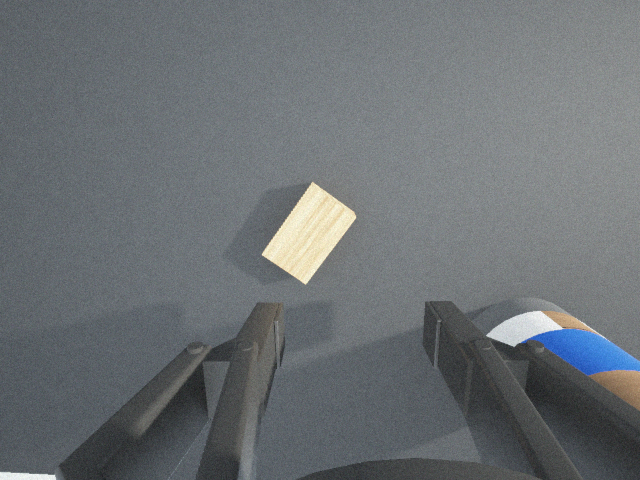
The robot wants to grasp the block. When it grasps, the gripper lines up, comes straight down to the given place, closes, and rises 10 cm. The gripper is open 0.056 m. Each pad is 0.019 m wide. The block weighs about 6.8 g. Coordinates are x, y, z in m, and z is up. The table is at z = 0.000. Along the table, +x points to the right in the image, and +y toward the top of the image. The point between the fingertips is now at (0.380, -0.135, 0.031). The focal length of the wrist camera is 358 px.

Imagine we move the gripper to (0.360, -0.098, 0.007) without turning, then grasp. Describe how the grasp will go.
It's held firmly, and lifts cleanly.

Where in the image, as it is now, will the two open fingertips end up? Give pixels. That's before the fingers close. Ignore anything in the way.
(243, 222) and (370, 220)

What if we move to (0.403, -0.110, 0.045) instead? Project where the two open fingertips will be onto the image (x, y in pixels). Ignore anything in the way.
(342, 277) and (504, 276)

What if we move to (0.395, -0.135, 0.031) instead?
(319, 324) and (459, 323)
